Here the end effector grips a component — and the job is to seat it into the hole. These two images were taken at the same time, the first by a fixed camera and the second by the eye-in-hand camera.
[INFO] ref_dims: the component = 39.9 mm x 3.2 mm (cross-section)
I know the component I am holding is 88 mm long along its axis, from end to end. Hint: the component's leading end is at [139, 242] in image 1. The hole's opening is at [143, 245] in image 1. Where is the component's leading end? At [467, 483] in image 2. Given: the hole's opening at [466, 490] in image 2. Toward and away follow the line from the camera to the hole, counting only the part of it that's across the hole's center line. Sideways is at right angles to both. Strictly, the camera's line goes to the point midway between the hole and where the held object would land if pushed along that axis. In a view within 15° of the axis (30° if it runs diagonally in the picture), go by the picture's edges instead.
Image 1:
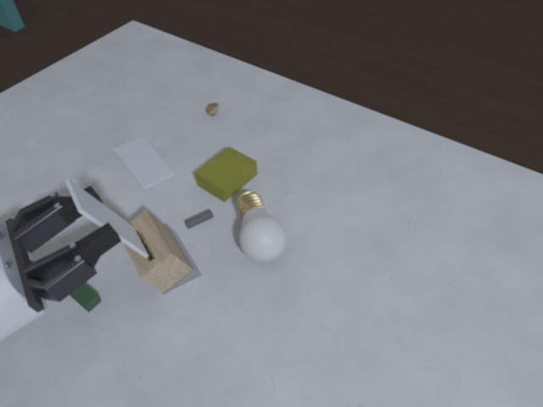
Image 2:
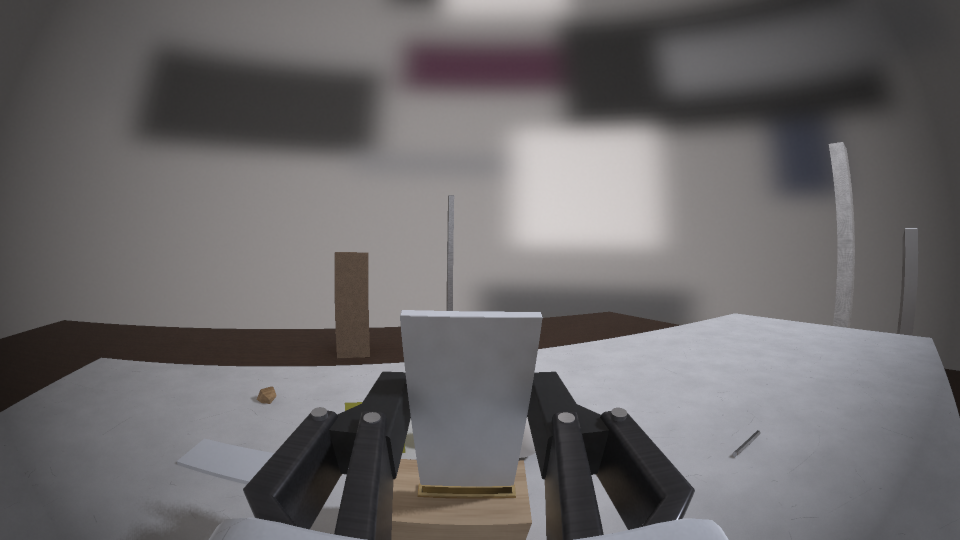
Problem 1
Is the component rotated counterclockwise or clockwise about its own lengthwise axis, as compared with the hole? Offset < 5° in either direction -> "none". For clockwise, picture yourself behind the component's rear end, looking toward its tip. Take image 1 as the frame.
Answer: none
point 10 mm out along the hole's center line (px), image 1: [137, 240]
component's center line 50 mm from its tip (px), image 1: [104, 216]
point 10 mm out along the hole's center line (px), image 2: [467, 479]
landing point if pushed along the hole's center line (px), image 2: [466, 490]
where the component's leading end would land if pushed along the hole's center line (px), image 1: [143, 245]
